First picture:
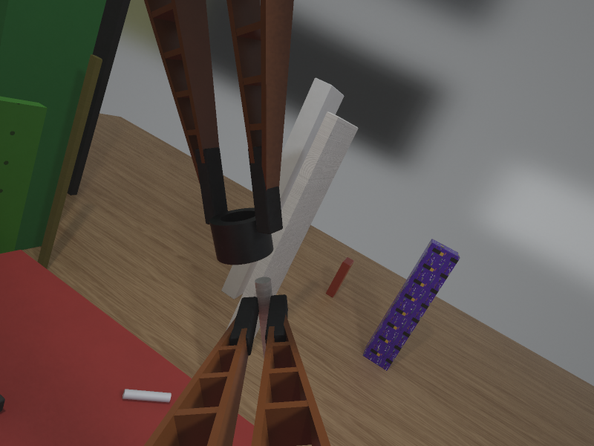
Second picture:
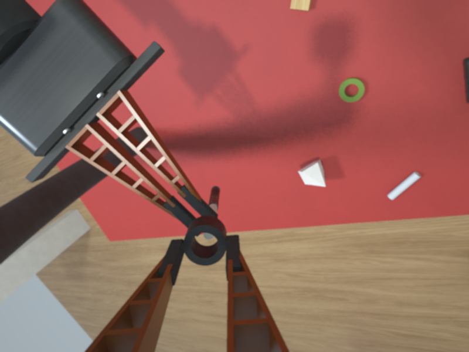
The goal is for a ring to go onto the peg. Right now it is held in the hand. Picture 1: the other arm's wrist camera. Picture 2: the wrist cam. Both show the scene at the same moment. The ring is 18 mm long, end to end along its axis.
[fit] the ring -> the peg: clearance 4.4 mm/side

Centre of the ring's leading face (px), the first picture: [245, 253]
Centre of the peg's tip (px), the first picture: [262, 280]
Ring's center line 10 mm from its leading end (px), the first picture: [242, 233]
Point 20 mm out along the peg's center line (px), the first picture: [258, 241]
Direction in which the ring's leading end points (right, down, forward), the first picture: [0.12, 0.95, 0.30]
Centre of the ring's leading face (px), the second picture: [207, 234]
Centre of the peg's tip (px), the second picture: [208, 234]
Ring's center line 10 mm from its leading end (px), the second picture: [205, 240]
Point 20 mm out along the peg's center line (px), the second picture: [206, 247]
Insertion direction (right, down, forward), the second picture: [-0.02, -0.25, 0.97]
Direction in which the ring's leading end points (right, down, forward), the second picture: [-0.02, -0.19, 0.98]
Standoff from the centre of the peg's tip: 16.9 mm
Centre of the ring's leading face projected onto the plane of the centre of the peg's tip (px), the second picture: [208, 223]
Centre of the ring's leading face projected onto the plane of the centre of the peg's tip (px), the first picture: [249, 286]

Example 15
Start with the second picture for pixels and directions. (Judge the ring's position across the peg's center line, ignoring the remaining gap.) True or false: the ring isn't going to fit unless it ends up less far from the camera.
False

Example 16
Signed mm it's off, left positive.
1.3 mm

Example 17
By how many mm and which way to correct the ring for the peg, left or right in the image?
1.3 mm right

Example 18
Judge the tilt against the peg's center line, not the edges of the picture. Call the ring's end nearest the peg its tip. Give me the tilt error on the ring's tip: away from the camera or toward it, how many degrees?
Away from the camera, 3°

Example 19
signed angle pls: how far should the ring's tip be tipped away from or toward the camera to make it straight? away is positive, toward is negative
-3°

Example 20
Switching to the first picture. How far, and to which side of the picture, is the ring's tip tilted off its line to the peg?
3° to the right

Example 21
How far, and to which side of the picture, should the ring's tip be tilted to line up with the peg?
3° to the left
